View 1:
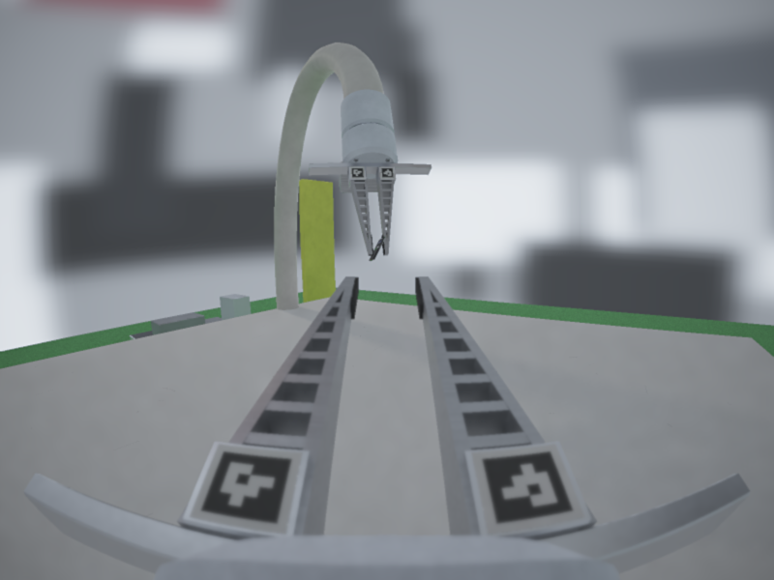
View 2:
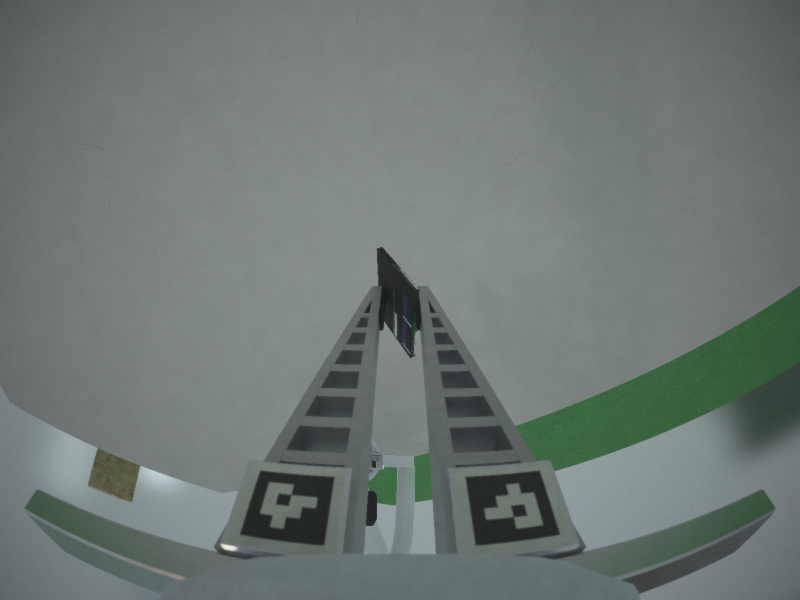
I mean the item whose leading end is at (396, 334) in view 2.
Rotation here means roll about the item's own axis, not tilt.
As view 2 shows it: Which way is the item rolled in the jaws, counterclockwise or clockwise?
counterclockwise
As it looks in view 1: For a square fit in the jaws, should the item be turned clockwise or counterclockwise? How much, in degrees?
counterclockwise, 29 deg
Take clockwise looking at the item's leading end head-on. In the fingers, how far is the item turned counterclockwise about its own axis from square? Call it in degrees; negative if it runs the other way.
-29
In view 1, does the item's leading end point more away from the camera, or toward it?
toward
